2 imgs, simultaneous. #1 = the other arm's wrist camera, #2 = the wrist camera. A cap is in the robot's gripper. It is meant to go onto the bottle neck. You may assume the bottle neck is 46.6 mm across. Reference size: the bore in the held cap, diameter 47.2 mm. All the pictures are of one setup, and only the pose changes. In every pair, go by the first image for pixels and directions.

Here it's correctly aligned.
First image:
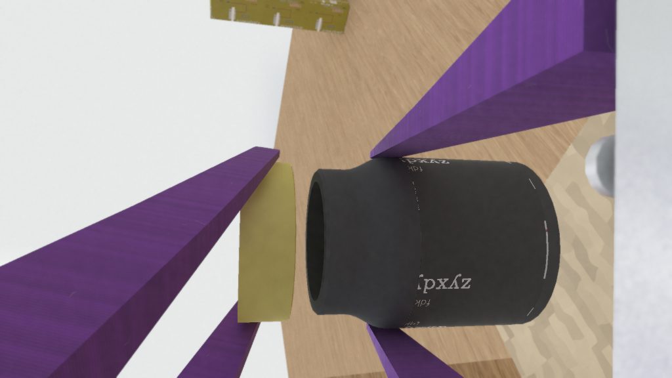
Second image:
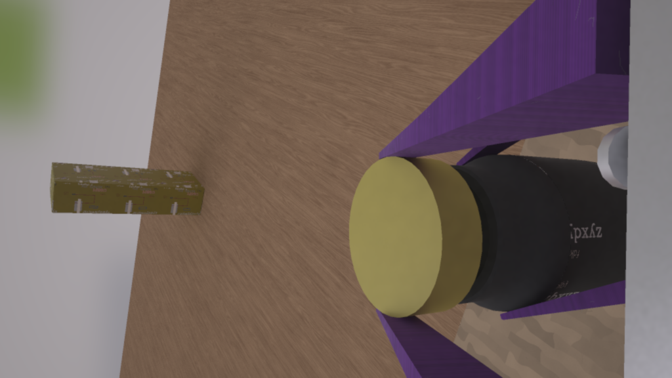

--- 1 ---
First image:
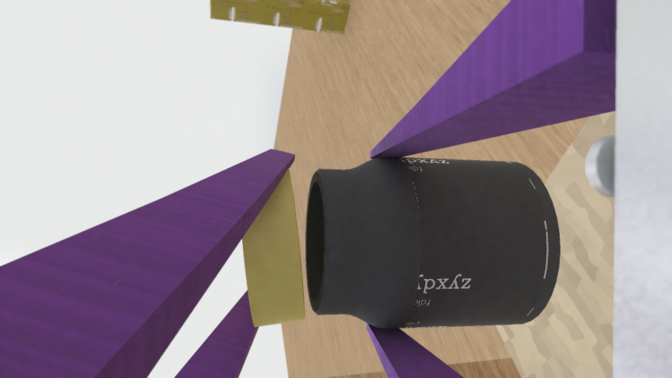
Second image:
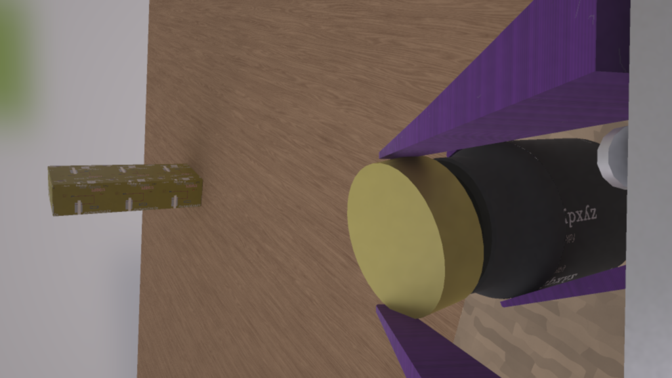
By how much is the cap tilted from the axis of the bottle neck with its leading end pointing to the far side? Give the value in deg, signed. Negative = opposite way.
-3.7
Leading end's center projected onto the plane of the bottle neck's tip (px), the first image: (314, 240)
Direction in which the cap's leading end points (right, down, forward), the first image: [0.98, -0.10, 0.14]

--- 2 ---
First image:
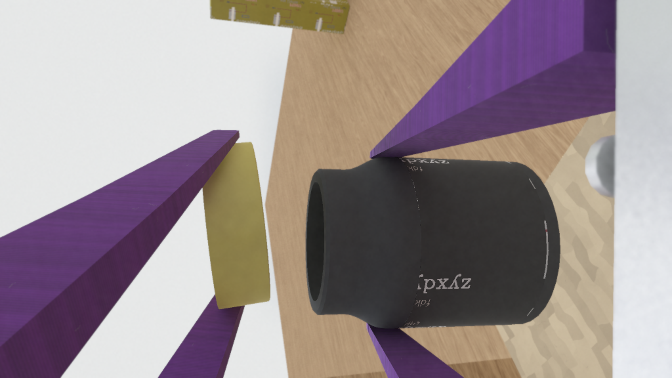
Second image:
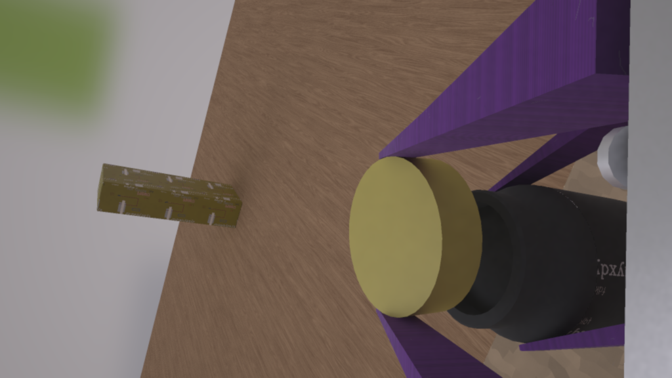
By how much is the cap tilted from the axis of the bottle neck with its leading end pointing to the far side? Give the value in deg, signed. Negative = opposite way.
+0.9
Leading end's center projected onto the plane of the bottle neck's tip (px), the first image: (315, 221)
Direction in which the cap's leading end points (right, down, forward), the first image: [0.97, -0.11, 0.22]

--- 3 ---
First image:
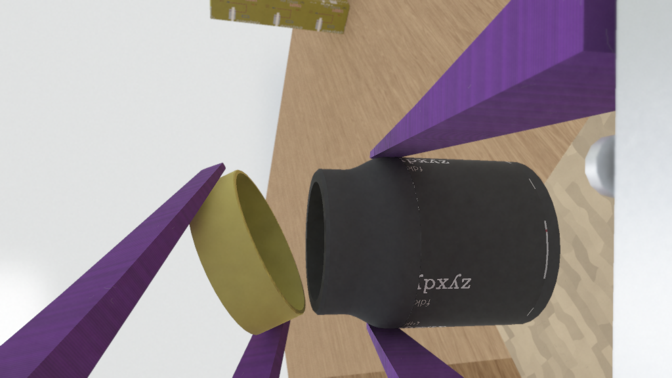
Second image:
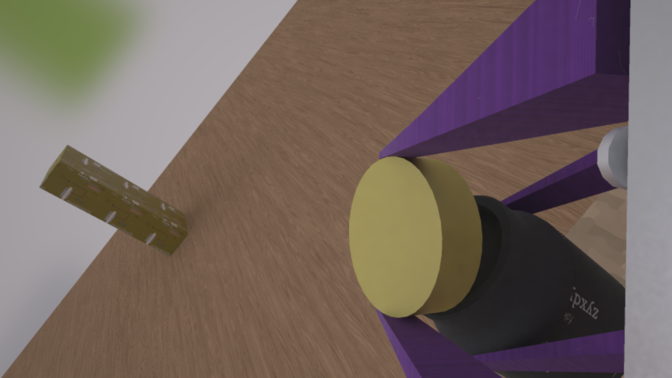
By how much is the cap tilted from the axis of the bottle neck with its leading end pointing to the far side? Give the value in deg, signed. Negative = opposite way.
-15.8
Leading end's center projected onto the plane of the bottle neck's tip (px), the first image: (314, 240)
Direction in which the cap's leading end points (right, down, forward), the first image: [0.91, -0.42, -0.03]

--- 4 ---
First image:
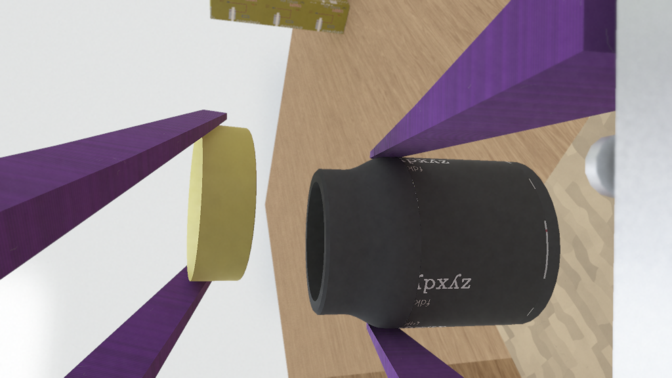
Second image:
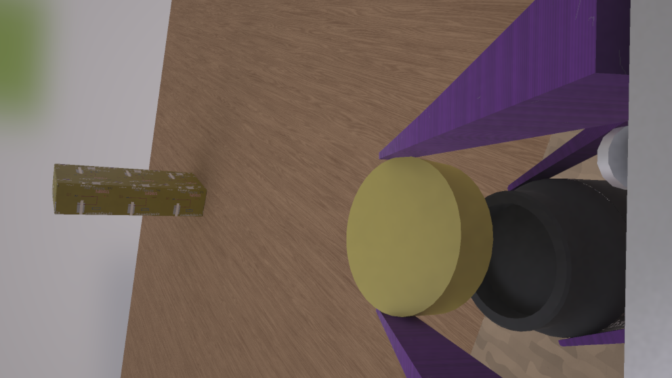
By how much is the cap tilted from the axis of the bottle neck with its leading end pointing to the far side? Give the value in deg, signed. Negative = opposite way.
+10.2
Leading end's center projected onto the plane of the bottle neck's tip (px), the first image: (311, 205)
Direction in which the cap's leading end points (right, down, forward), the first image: [0.93, 0.06, 0.36]
